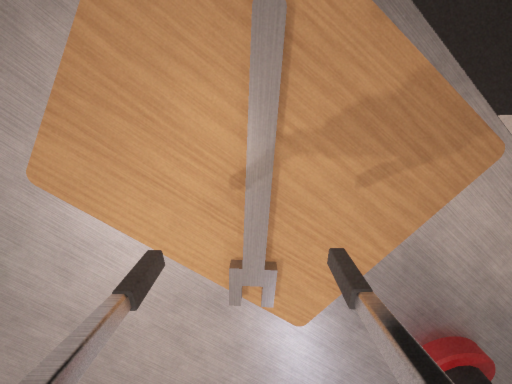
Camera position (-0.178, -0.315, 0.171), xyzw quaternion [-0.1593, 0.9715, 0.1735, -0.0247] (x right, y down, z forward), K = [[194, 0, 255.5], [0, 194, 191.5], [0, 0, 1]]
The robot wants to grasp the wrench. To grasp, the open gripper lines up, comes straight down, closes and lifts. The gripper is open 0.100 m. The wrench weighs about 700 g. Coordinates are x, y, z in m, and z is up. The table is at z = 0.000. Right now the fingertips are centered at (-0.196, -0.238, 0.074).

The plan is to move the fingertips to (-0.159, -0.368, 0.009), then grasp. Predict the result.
It swings in the fingers, since they grip too far from its center of mass.
